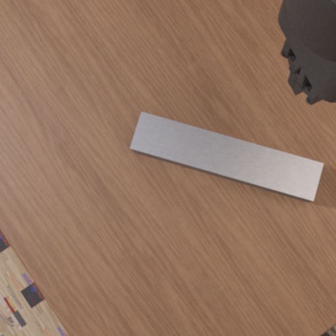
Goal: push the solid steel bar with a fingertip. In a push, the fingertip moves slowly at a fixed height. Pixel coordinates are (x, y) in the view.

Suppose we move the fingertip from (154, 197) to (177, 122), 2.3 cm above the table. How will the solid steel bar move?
It slides, and turns clockwise by about 25° (seen from above).
